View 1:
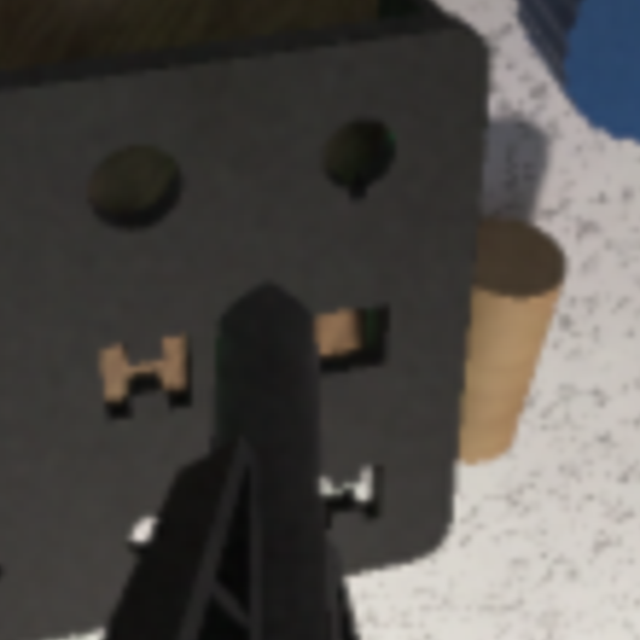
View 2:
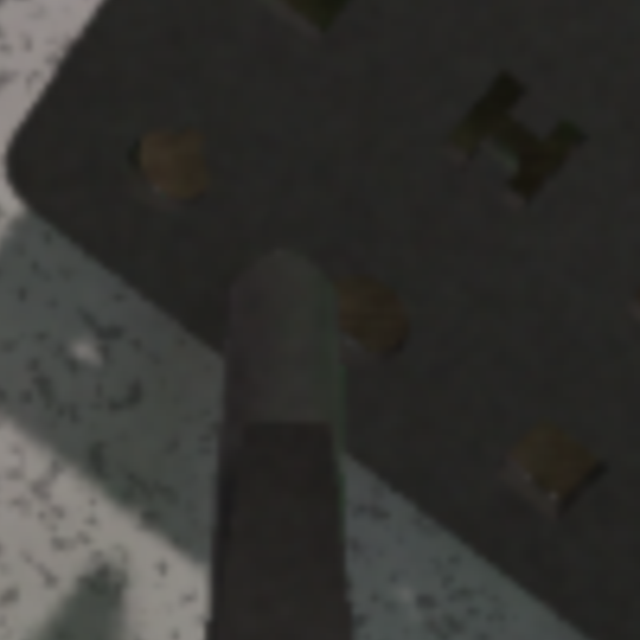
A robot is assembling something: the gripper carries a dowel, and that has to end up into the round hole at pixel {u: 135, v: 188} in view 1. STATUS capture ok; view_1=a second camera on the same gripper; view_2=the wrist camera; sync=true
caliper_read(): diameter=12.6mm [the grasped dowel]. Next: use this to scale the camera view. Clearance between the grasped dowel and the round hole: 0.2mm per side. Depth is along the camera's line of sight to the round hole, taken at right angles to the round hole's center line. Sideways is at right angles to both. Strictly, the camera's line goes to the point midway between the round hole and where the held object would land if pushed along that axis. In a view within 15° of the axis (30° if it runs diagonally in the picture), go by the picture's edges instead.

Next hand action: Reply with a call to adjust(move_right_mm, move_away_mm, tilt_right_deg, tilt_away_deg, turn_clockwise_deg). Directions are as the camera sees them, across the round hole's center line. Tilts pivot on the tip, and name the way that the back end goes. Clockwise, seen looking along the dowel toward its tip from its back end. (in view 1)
adjust(-8.8, -12.4, 16, 7, 0)
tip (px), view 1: (267, 301)
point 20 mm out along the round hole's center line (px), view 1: (171, 266)
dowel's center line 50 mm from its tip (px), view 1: (265, 570)
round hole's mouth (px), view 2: (359, 321)
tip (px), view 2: (284, 269)
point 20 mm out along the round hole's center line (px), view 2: (325, 388)
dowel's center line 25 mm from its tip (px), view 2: (281, 400)
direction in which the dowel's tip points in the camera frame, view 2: [0.01, -0.57, 0.82]
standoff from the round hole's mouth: 18.7 mm
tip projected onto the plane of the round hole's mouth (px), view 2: (320, 215)
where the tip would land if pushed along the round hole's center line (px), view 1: (228, 228)
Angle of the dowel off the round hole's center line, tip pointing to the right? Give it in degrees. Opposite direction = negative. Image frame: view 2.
-17
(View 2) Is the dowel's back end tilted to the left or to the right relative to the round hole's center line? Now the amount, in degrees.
right, 17°
